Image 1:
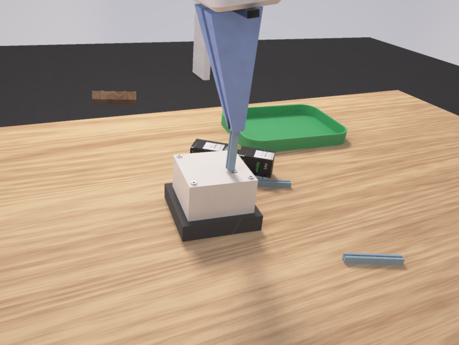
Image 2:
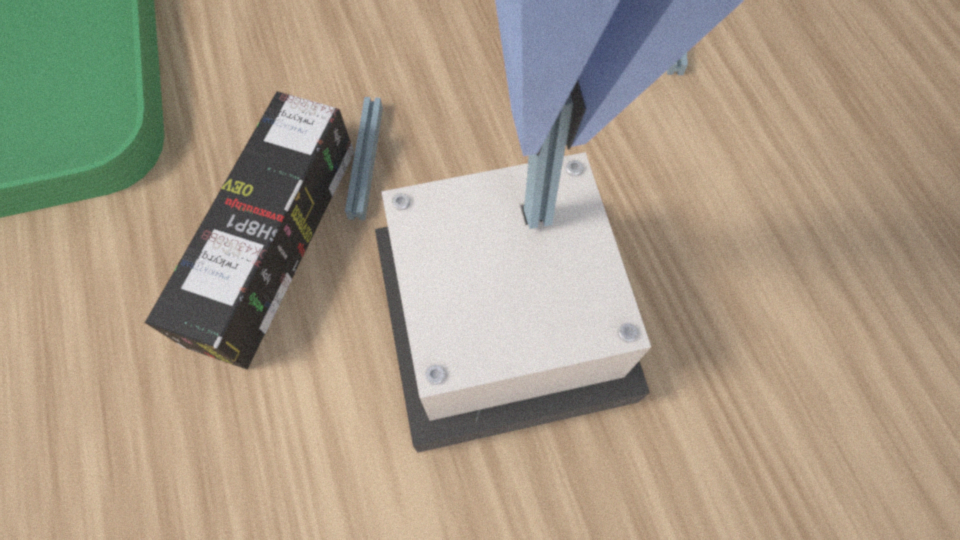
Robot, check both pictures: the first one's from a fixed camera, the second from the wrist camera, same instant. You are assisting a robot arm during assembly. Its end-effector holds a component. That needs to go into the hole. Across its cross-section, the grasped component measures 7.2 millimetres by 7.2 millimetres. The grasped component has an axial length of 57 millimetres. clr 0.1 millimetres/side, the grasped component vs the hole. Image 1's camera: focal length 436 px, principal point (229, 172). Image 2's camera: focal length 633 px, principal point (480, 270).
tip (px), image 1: (230, 168)
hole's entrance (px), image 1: (233, 171)
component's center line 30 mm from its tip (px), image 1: (233, 141)
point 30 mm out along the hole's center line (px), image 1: (235, 143)
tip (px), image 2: (537, 217)
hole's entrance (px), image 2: (534, 212)
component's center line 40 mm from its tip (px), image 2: (547, 139)
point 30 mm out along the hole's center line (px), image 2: (543, 160)
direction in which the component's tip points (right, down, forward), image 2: [0.02, 0.42, 0.91]
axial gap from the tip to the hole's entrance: 2.9 mm
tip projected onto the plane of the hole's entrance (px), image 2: (537, 221)
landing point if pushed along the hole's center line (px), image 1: (229, 171)
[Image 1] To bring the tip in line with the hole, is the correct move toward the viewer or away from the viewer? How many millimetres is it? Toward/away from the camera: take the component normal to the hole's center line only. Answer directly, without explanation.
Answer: away, 1.2 mm
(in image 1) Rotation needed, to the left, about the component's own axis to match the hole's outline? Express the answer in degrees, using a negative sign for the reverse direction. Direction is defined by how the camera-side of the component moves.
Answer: 0
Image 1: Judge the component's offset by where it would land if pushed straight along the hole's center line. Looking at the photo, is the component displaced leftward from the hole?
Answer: Yes
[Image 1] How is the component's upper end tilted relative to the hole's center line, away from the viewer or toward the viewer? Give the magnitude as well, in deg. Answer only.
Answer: away, 1 degree
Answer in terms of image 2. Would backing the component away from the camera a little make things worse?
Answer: No
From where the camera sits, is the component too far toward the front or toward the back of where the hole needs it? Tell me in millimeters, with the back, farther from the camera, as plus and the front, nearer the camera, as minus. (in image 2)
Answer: -3.2 mm
